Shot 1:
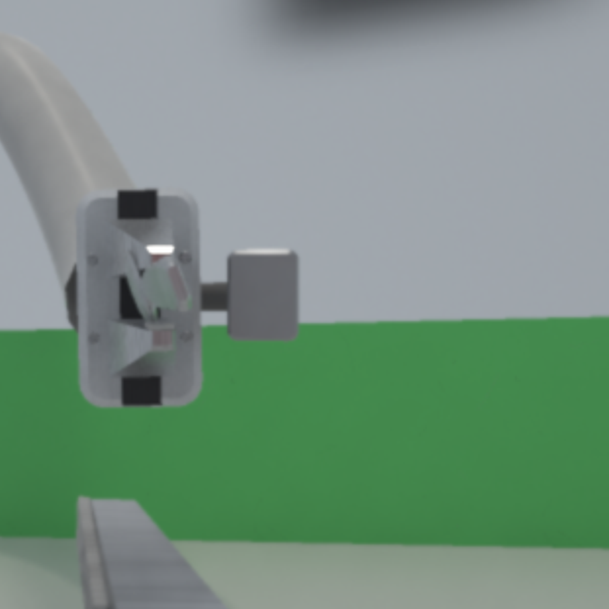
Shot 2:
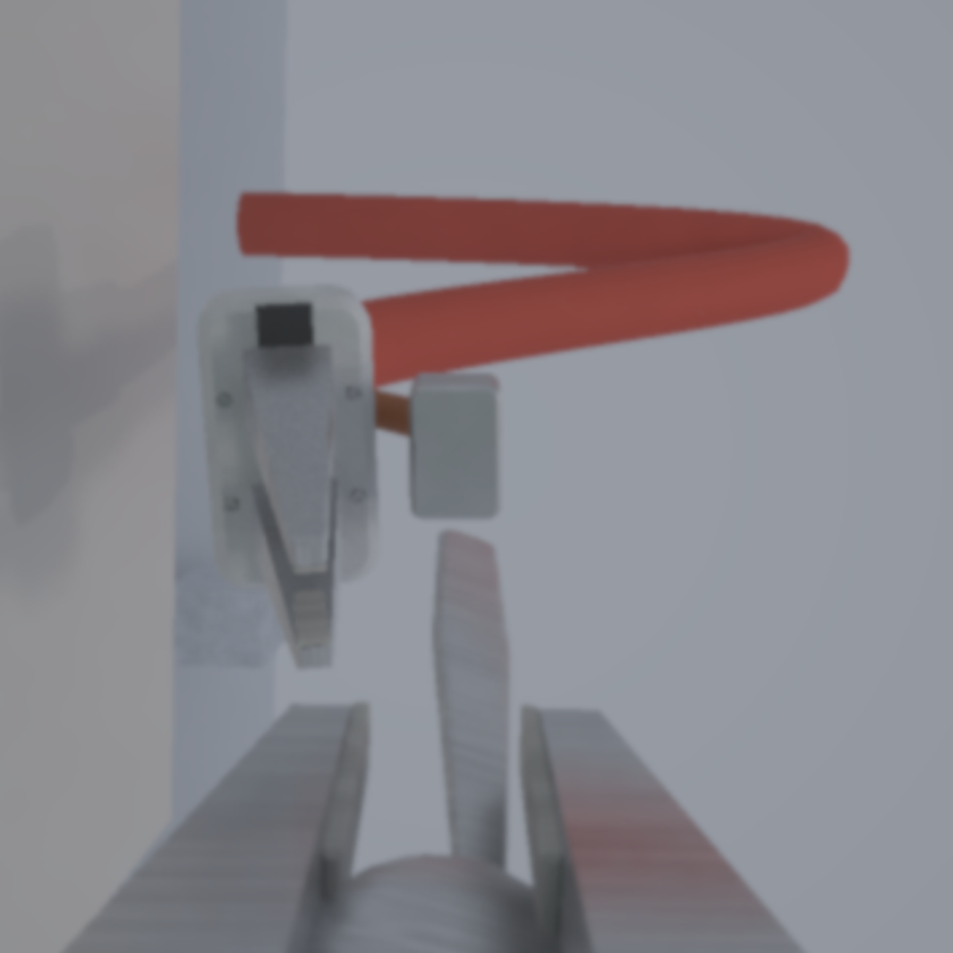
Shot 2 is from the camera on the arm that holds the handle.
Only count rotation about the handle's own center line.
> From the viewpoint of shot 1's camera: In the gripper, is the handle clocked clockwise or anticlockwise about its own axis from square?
Anticlockwise
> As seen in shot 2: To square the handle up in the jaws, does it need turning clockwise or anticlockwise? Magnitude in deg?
Anticlockwise, 19°
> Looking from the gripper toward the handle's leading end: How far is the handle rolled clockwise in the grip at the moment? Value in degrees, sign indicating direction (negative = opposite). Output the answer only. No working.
19
